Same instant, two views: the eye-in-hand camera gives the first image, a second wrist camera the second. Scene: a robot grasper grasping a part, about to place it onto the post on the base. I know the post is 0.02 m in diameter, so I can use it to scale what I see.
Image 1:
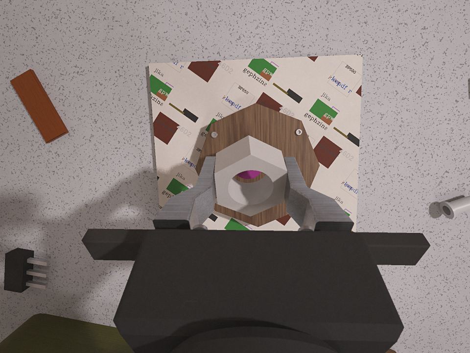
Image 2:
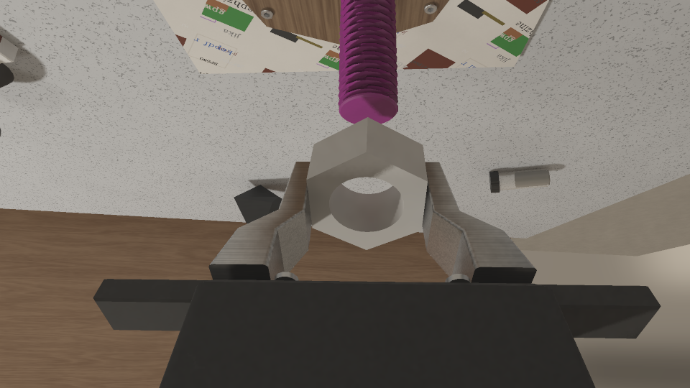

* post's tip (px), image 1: (247, 163)
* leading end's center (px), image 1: (248, 167)
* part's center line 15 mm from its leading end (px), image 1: (250, 185)
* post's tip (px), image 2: (368, 112)
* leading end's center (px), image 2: (367, 168)
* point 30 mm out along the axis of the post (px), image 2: (368, 199)
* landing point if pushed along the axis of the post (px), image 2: (367, 112)
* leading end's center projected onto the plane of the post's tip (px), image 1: (248, 163)
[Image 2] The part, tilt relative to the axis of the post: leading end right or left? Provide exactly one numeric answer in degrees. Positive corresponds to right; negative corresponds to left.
1
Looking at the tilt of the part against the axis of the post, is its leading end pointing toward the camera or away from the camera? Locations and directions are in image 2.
away
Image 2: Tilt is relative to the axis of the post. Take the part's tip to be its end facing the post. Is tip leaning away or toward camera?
away
